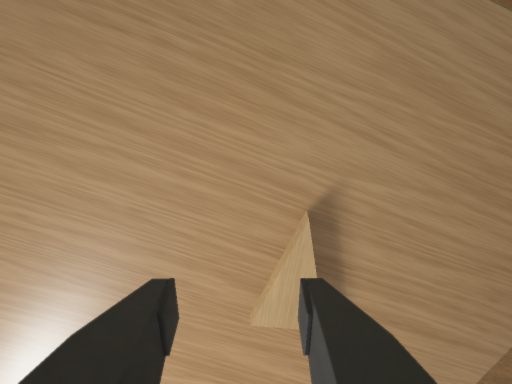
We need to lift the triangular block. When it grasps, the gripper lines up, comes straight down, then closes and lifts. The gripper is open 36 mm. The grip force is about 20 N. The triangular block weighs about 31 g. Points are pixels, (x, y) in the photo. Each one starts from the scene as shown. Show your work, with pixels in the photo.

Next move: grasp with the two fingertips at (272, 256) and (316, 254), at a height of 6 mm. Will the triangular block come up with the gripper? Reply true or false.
Way in: clear.
The fingers overlap it by 7 mm from their tips.
Width at the pads: 26 mm
Once gripped, the pads press on it about 15° from head-on.
Weight: about 31 g
Center of mass: (293, 290), 35 mm horizontally from the middle of where it's gripped
The pads can hold that.
Answer: true

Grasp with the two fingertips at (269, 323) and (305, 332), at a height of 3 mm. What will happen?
Way in: a finger hits the triangular block at (272, 326).
Answer: A finger hits the triangular block on the way in.
